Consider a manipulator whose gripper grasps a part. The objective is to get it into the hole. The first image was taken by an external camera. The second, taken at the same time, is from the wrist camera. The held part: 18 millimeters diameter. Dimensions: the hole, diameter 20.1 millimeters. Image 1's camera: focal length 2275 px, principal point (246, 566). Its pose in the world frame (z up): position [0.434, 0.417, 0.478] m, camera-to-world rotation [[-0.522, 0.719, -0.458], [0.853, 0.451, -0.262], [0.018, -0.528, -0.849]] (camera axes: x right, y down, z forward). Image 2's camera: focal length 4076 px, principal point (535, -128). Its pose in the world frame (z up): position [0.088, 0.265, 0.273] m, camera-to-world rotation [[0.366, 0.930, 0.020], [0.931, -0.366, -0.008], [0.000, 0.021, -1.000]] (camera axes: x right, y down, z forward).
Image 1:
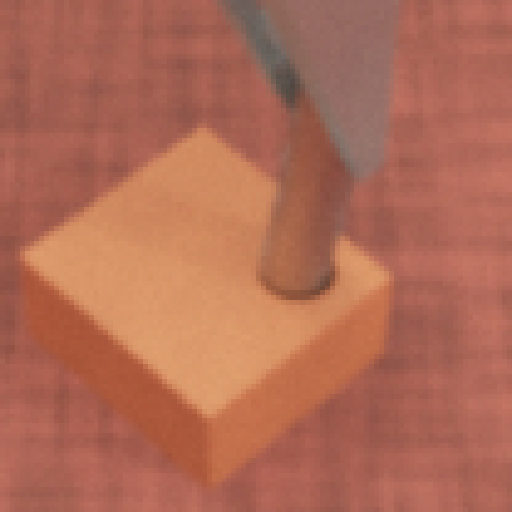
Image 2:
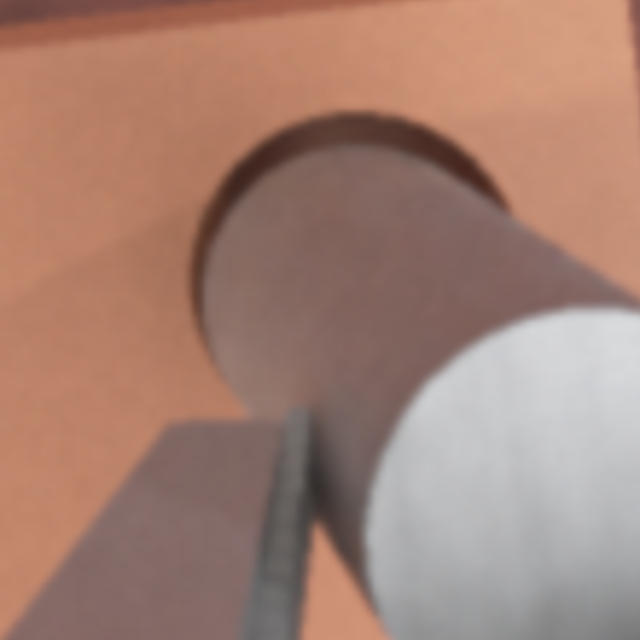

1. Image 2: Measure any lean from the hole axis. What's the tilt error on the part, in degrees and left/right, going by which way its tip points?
9° left

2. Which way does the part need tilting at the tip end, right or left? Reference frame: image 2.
Right

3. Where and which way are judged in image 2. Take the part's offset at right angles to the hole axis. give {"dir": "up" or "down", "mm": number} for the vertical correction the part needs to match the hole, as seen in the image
{"dir": "up", "mm": 1}

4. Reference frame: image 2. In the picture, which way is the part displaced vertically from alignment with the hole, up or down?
Down
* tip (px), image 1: (294, 264)
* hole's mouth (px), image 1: (297, 269)
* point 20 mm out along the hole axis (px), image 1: (300, 217)
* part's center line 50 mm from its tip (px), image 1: (324, 149)
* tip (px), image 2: (355, 298)
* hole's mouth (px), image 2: (358, 278)
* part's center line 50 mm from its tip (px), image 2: (484, 427)
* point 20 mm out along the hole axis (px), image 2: (342, 323)
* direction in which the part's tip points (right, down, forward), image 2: [-0.16, -0.02, 0.99]
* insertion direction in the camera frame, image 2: [0.00, -0.02, 1.00]
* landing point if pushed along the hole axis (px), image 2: (357, 292)
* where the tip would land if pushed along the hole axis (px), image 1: (294, 271)

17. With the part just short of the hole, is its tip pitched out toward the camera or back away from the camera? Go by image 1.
Back away from the camera

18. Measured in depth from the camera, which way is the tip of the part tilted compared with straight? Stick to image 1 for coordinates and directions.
Away from the camera

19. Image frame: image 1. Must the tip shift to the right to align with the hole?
yes
